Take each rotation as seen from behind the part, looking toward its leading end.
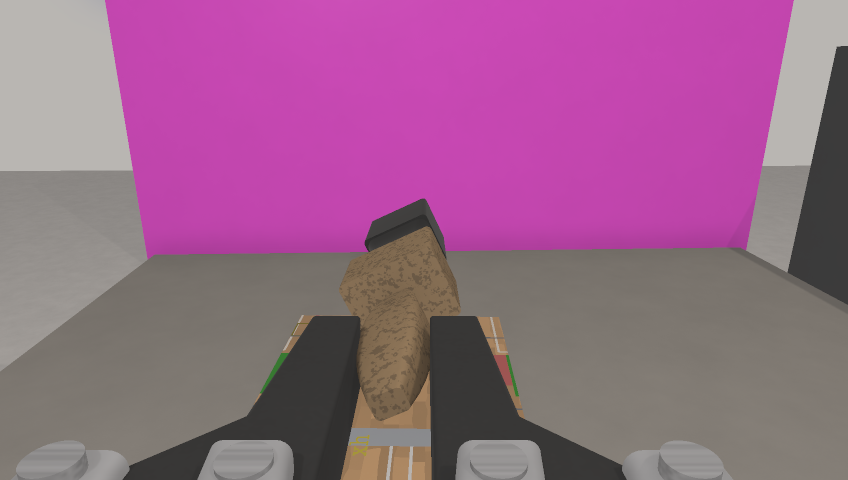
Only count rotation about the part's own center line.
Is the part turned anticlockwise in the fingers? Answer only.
yes
